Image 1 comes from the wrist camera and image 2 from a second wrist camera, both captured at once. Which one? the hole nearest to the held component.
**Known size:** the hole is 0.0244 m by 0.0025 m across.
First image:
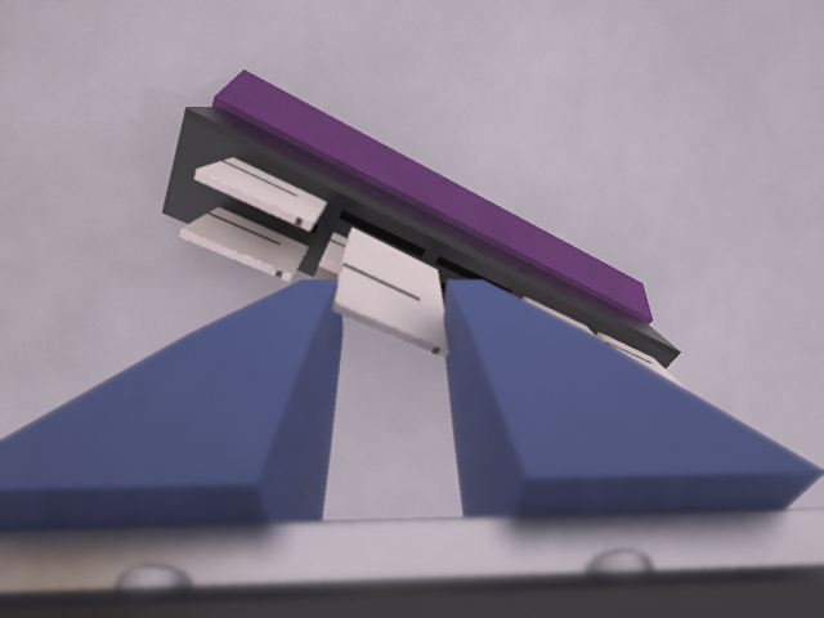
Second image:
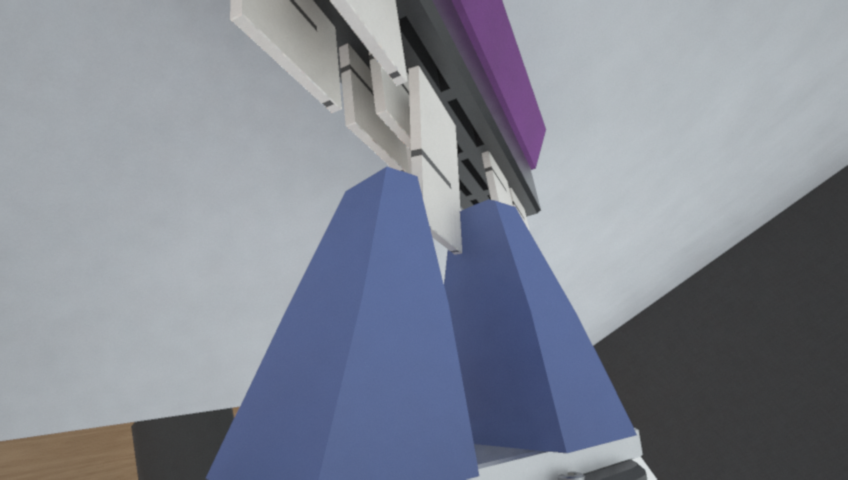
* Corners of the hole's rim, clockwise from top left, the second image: (394, 21), (406, 15), (450, 88), (440, 92)
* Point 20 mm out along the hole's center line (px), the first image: (381, 260)

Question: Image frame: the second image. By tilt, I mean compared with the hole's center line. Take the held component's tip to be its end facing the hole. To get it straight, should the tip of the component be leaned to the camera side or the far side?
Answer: Lean it 4° to the far side.

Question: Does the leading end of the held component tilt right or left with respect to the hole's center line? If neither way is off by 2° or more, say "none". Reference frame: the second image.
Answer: Right

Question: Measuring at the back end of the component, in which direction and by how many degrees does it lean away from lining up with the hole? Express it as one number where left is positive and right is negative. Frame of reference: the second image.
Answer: +6°
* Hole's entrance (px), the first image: (383, 234)
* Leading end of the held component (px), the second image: (434, 99)
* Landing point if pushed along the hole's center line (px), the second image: (429, 69)
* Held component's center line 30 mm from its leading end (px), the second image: (440, 230)
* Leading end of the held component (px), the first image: (394, 252)
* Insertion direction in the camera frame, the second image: [-0.13, -0.92, 0.37]

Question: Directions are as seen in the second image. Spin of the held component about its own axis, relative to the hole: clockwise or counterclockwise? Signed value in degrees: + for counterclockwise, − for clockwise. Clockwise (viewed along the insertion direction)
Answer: -3

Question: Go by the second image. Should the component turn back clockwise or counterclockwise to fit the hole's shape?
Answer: counterclockwise
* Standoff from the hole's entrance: 8.3 mm

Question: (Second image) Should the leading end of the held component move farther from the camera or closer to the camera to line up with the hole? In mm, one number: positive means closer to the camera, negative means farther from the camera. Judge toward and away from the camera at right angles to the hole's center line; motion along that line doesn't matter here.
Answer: +3.6

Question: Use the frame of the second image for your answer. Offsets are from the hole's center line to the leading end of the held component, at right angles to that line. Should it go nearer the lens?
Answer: Yes
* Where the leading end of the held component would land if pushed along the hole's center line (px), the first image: (394, 242)
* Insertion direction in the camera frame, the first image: [-0.05, -0.46, 0.89]
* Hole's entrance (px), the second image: (425, 58)
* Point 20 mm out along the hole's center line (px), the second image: (438, 135)

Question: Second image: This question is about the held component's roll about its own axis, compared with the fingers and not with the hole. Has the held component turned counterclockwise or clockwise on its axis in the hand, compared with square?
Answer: Clockwise

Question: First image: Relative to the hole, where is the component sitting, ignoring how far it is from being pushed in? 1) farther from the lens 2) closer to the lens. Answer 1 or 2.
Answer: 1

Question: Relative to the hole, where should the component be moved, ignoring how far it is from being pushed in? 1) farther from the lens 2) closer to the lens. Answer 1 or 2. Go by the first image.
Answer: 2
